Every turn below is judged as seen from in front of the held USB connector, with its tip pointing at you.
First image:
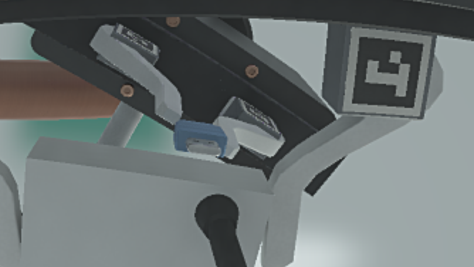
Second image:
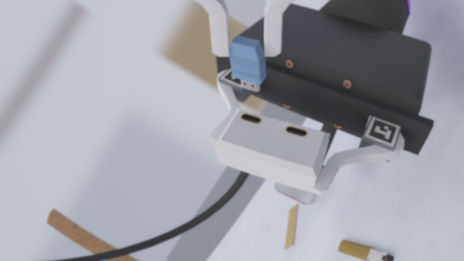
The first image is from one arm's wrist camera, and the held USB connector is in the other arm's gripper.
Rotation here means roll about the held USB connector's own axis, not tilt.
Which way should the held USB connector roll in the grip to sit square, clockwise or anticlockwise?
clockwise
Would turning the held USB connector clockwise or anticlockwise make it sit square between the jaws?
clockwise
